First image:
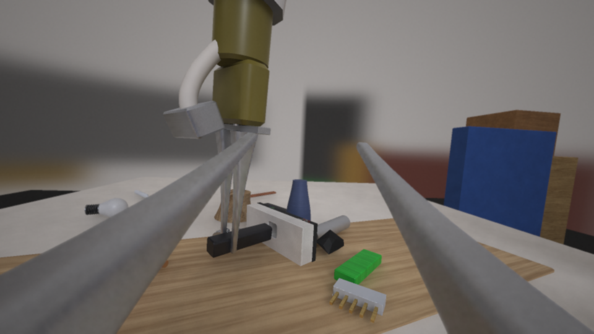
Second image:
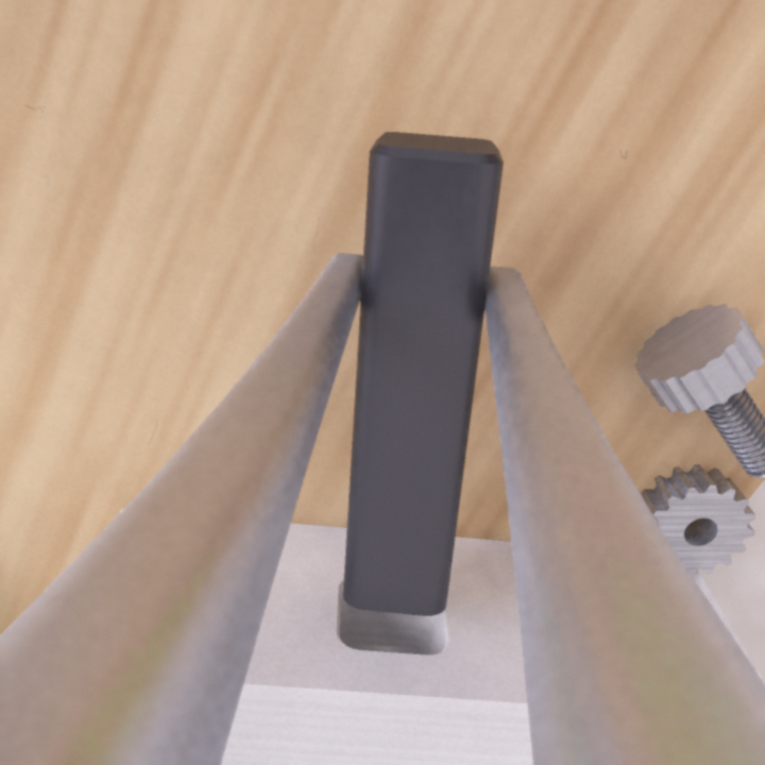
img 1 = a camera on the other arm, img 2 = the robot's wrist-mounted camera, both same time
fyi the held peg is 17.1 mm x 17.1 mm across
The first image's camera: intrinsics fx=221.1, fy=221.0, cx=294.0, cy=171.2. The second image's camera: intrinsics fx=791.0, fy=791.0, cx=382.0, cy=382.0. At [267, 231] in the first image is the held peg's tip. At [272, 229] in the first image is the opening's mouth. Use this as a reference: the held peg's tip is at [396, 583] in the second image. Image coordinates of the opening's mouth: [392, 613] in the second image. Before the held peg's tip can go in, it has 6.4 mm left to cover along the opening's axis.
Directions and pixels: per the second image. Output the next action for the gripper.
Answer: Swing the held peg's tail end 3° right, pivoting on its tip. Turn it 5° counterclockwise, as seen from its tail end. Then slide it straight in.
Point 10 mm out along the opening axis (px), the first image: [265, 231]
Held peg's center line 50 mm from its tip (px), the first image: [230, 241]
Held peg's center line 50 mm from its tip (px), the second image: [422, 304]
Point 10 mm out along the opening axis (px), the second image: [399, 566]
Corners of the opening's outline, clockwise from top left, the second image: [341, 576], [438, 583], [448, 654], [339, 646]
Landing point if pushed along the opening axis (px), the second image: [391, 612]
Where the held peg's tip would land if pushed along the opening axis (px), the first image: [272, 229]
